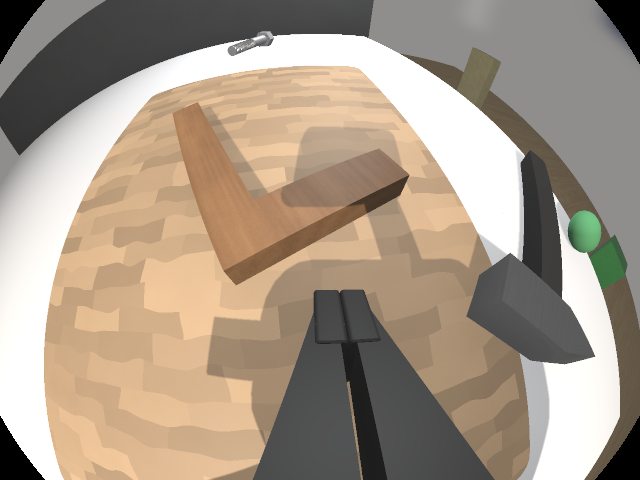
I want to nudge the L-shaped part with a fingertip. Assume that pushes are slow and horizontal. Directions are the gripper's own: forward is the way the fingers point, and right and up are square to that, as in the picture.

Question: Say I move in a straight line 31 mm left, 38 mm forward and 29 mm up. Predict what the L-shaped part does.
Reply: It slides along with almost no turn.

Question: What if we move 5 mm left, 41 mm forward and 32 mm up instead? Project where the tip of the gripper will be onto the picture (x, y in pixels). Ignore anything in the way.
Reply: [320, 199]
